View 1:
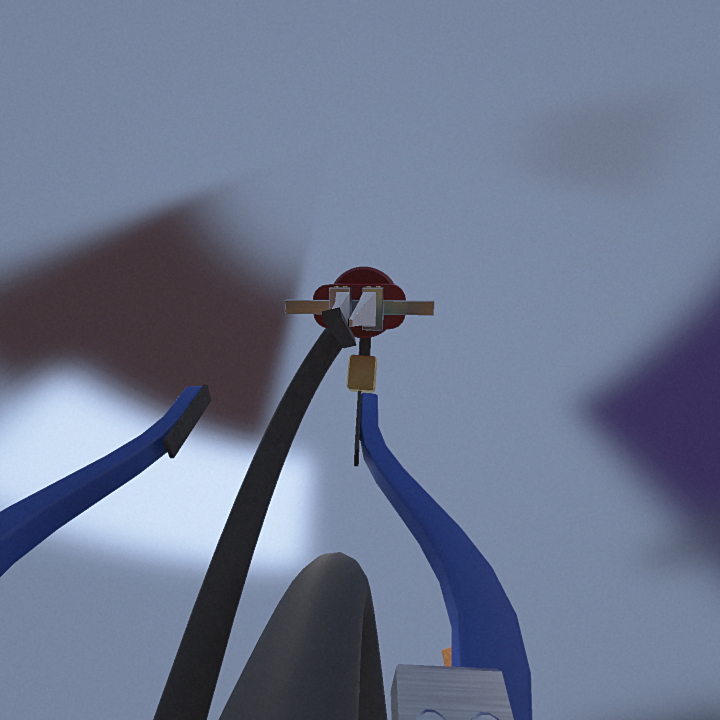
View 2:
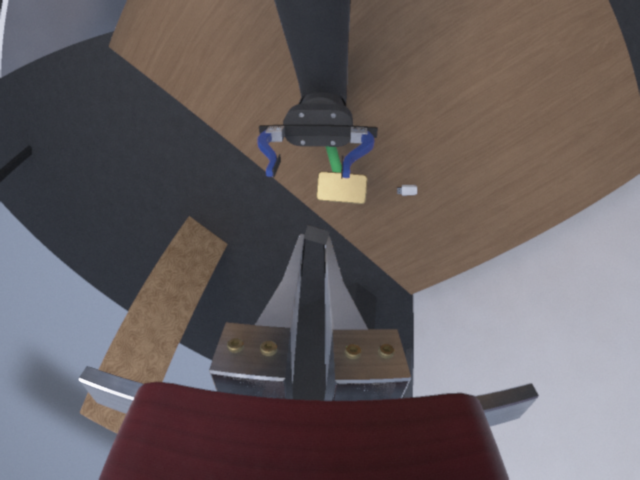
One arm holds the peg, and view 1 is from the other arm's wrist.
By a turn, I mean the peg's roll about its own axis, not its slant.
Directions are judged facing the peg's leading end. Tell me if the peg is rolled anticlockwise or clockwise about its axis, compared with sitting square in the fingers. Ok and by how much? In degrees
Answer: 14° anticlockwise
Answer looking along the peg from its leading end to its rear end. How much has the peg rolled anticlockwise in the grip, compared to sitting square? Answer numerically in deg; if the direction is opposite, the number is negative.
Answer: 14
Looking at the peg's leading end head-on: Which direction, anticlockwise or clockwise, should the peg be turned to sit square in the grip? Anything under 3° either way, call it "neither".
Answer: Clockwise
